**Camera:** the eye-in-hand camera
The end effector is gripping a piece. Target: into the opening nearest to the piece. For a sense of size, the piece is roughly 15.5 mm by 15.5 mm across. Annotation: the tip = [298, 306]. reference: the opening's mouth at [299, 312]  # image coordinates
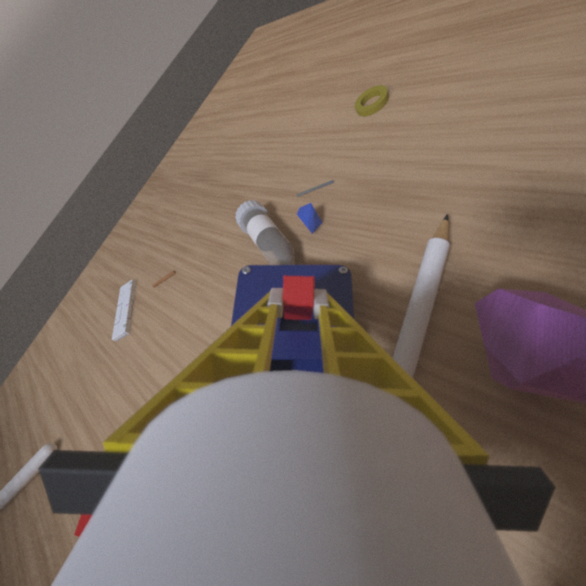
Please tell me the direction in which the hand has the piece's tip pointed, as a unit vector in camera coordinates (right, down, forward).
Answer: [0.01, 0.27, 0.96]
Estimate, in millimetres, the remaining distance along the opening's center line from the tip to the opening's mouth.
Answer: 11 mm
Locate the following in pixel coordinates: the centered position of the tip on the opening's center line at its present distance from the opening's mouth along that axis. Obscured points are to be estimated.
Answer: [298, 304]
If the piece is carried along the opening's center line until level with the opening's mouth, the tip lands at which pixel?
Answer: [299, 315]
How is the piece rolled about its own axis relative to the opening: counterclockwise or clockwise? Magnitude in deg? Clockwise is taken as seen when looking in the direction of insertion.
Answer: 0 degrees
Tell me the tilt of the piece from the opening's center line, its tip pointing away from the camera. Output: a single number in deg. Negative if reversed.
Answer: 15
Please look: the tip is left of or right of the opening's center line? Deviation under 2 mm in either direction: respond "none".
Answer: none
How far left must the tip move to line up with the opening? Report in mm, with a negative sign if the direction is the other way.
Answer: 0
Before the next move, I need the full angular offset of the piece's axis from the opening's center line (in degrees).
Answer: 15 degrees
